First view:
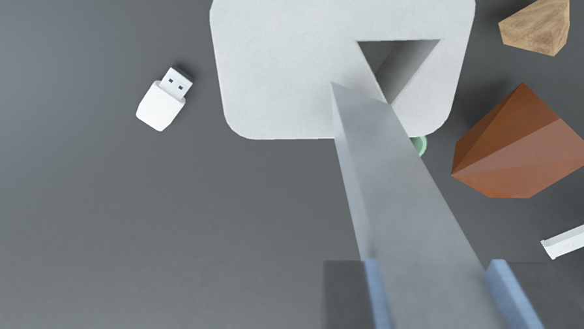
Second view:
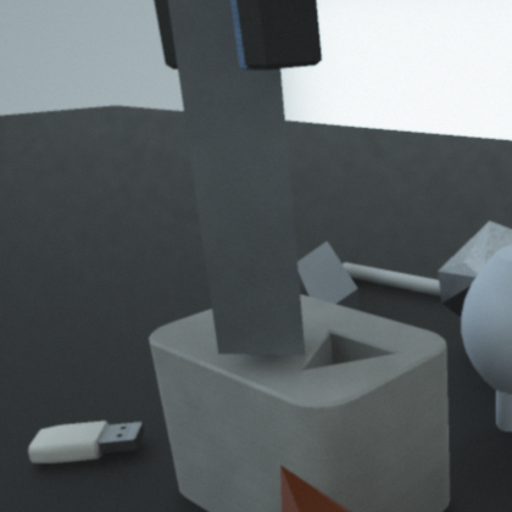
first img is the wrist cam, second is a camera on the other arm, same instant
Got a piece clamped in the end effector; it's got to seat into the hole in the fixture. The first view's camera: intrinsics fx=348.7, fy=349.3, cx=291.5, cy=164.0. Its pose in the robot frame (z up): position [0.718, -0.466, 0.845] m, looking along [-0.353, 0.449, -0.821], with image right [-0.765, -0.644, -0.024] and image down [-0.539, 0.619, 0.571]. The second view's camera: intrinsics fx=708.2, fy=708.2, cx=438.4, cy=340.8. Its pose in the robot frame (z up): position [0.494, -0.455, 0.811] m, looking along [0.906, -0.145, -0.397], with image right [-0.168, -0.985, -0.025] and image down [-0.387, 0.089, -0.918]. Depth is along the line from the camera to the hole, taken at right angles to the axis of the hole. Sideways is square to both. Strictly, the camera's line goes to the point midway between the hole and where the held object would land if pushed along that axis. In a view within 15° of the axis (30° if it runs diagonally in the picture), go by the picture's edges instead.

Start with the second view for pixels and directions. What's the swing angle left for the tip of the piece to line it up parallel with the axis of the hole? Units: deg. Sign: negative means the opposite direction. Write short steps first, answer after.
Tip at [268, 343]
50 mm back along its center line: [247, 150]
If it were straight, that would be at [243, 150]
The difference has a component of 4.6 px right
At about 4.37 px/mm, that's 4.6 / 4.37 = 1.1 mm
Its rear end leans asin(1.1 / 50) = 1° that way, so its tip points left
=> -1
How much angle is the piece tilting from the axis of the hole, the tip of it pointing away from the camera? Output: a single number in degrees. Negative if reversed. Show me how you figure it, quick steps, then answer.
If it were straight, the piece would be seen about 67° from end-on
It's seen about 66° from end-on
Its rear end leans 67 - 66 = 1° towards the camera, so its tip points away from the camera
=> 1
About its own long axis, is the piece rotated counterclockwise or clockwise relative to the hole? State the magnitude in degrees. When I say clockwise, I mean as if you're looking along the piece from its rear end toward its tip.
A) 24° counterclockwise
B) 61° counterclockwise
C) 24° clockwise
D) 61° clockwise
C
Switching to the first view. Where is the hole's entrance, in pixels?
[395, 64]
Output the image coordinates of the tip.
[351, 109]
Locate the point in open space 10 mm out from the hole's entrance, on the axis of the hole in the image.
[403, 76]
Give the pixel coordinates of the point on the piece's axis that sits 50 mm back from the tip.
[386, 211]
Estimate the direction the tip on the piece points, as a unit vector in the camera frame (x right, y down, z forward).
[-0.02, -0.57, 0.82]
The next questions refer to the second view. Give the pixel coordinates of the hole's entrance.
[343, 350]
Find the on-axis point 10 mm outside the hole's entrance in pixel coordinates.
[340, 315]
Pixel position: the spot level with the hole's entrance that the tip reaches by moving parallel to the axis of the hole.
[270, 355]
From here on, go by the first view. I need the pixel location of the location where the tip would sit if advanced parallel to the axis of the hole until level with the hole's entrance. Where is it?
[350, 105]
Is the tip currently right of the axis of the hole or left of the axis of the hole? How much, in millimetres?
Left, 18.3 mm
